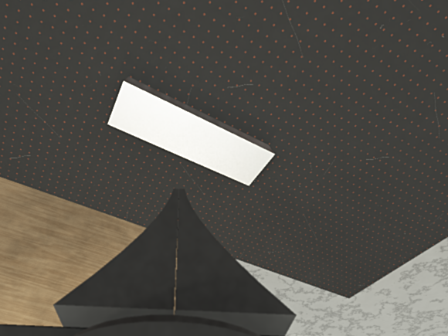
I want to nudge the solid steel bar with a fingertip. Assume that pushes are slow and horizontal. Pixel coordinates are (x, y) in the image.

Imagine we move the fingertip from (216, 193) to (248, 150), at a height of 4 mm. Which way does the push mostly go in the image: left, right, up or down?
up

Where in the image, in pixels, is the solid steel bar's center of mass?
(193, 135)

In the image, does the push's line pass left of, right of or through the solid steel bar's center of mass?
Right of it

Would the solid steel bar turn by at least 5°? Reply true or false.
true
